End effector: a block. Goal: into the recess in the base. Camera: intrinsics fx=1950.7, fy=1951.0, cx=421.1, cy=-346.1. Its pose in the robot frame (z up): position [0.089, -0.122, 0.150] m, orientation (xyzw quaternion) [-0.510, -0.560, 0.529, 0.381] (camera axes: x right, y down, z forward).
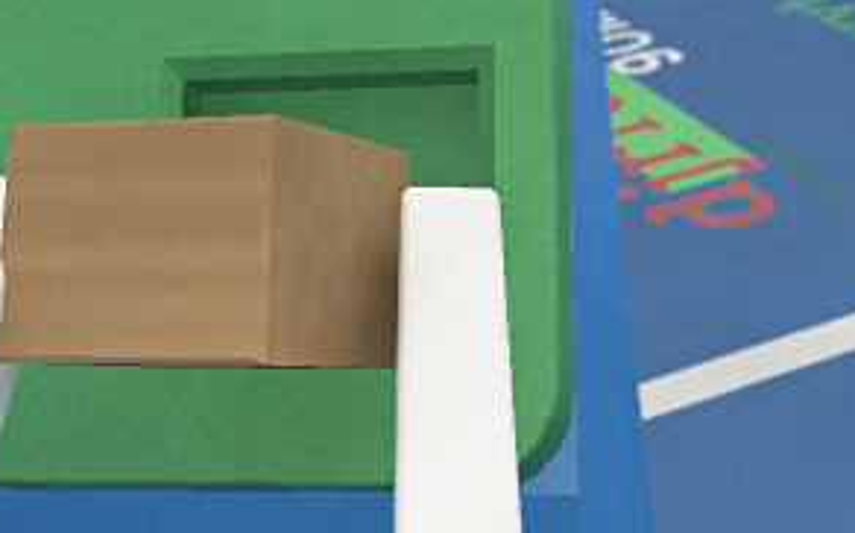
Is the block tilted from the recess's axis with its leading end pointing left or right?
right
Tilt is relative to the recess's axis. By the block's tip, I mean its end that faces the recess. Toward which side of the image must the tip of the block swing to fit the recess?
Left
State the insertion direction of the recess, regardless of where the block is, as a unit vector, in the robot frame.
[-0.81, 0.00, -0.58]
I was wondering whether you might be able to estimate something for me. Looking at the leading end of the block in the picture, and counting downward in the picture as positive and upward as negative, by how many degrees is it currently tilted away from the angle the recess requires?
-5°
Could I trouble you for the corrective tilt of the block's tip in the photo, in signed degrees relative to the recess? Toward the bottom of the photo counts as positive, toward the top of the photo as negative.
+5°
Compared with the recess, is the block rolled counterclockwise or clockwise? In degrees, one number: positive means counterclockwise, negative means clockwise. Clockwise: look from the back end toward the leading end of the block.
-1
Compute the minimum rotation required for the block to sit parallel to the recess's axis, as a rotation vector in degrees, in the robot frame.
[-5, -5, 8]
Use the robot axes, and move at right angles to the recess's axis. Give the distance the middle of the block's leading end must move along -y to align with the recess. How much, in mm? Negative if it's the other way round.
0.2
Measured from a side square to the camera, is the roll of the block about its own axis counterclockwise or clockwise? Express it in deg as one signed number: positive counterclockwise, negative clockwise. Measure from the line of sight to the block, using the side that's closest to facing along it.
7
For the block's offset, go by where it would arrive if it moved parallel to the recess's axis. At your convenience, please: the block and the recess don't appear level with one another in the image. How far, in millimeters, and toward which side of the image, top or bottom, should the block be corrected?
Toward the top, 6.8 mm
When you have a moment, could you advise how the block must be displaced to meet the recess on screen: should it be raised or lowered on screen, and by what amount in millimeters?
Raised, 6.8 mm
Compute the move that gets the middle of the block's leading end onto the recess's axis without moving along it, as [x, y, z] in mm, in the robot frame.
[-3.9, -0.2, 5.5]
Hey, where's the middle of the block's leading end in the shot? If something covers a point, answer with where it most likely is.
[288, 261]
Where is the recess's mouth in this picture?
[318, 198]
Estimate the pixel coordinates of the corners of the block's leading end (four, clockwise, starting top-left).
[180, 166], [407, 159], [404, 363], [170, 361]
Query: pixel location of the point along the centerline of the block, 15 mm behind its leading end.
[200, 249]
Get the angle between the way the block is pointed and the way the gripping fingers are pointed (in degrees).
45
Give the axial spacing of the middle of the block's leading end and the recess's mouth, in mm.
9.2
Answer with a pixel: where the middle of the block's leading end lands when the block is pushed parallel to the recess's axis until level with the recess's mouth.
[317, 278]
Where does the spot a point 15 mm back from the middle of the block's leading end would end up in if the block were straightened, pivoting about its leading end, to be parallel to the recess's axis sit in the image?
[232, 228]
